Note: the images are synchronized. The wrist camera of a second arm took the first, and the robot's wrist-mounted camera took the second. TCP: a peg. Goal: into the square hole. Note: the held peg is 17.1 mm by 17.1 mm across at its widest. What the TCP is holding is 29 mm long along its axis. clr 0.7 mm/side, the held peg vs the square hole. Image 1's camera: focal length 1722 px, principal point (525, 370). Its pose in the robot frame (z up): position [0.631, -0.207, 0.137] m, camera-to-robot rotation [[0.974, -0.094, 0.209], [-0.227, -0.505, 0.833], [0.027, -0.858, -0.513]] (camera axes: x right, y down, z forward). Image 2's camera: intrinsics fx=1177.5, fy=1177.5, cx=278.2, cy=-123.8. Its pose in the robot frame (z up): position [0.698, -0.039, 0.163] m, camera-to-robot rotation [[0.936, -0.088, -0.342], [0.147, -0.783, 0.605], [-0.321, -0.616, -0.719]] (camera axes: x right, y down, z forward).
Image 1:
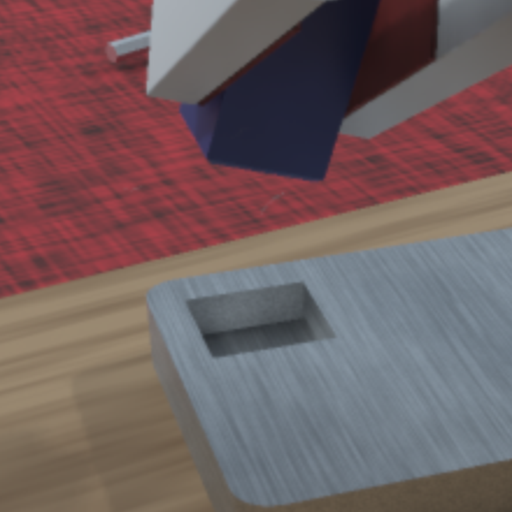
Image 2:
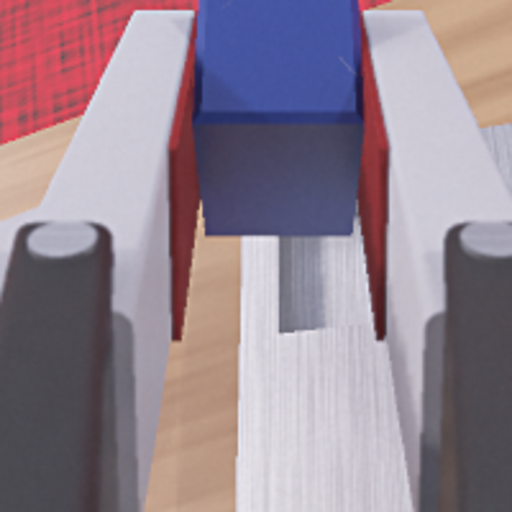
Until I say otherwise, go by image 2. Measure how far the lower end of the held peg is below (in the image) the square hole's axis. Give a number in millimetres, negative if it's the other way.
0

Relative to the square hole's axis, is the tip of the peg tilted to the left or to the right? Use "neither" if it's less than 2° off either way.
Left

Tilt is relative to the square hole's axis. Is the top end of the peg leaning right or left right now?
Right
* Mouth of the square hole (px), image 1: (259, 318)
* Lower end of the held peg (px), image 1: (249, 151)
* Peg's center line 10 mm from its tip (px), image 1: (268, 85)
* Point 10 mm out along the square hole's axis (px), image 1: (256, 258)
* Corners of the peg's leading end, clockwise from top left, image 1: (184, 120), (285, 139), (314, 182), (209, 163)
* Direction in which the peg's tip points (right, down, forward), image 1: [-0.33, 0.86, 0.39]
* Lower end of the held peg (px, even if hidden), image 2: (278, 171)
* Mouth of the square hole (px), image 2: (341, 258)
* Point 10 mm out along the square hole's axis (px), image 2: (319, 229)
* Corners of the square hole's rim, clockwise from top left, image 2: (277, 205), (401, 187), (411, 318), (277, 334)
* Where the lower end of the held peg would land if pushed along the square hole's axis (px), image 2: (341, 256)
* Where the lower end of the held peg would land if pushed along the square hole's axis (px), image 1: (259, 317)

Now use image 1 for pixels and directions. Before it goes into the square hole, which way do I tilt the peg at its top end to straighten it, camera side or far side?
Camera side

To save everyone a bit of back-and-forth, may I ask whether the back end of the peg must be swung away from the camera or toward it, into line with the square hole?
Toward
